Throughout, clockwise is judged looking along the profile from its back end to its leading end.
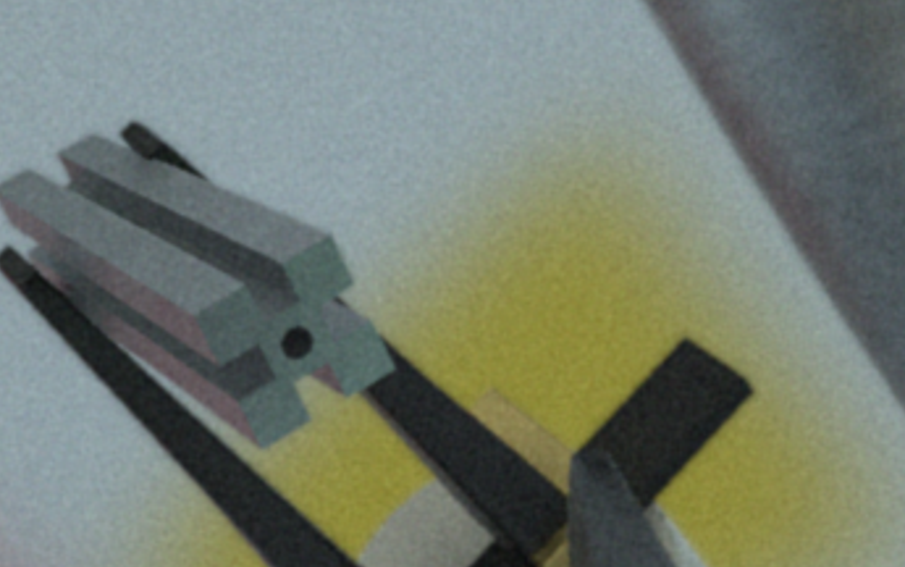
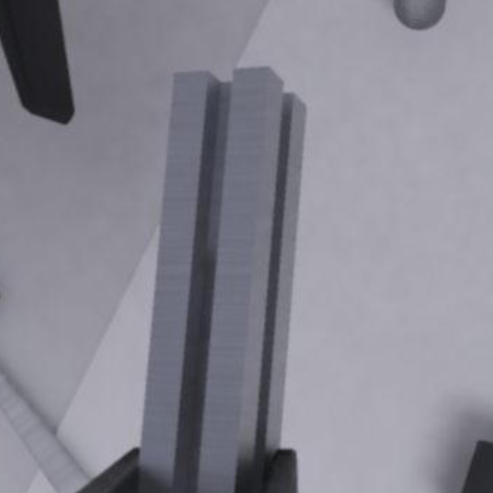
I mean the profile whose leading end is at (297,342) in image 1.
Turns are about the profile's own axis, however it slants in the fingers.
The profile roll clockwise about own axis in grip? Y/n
no
